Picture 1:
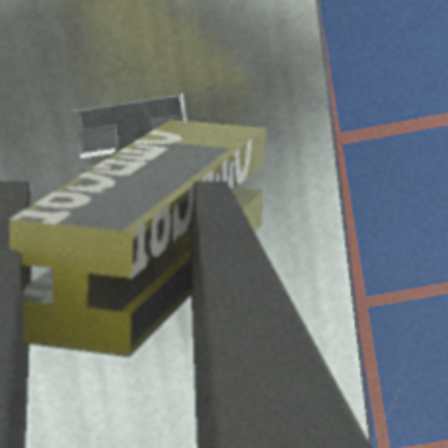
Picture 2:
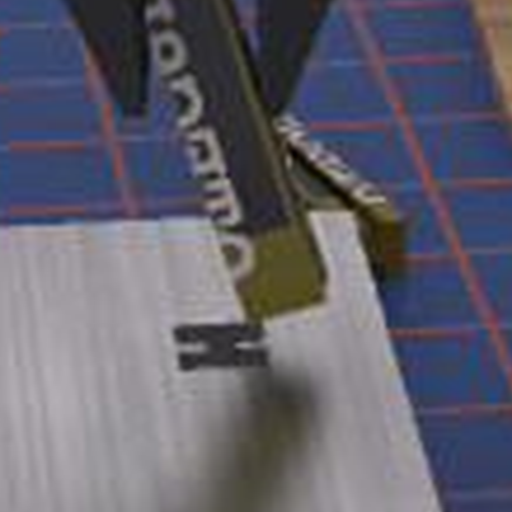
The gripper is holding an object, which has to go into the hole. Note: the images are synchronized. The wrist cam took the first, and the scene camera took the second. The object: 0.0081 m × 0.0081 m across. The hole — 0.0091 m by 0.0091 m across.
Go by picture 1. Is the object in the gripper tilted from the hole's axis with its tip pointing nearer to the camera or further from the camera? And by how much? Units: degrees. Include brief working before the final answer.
Tip at (215, 172)
30 mm back along its center line: (97, 265)
If it were straight, that would be at (243, 330)
The difference has a component of 67.7 px nearer to the camera
At about 13.88 px/mm, that's 67.7 / 13.88 = 4.9 mm
Its rear end leans asin(4.9 / 30) = 9° that way, so its tip points further from the camera
Answer: Further, 9°
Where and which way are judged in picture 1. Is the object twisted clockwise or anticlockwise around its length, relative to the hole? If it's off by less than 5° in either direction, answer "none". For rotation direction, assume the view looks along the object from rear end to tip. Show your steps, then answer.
Across its tip, its midline runs from (214, 219) to (217, 124)
Matched to the hole, that would run from (221, 219) to (210, 123)
So it's rolled about 9° clockwise
Answer: Clockwise
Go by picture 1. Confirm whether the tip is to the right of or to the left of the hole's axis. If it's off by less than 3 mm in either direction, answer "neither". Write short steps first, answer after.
Tip at (215, 172), hole at (135, 154)
Gap along the axis ≈ 5.2 mm
Pushed straight in, it lands at (212, 151)
Its miss has a component of 76.9 px to the right
Scale that way ≈ 11.64 px/mm
Offset = 76.9 / 11.64 = 6.6 mm
Answer: Right
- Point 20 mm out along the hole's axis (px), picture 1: (139, 244)
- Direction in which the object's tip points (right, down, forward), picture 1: [0.32, -0.19, 0.93]
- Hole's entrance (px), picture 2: (222, 345)
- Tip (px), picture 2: (288, 300)
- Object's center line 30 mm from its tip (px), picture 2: (195, 26)
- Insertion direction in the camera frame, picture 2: [0.05, 0.87, 0.48]
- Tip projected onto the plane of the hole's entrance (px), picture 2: (287, 345)
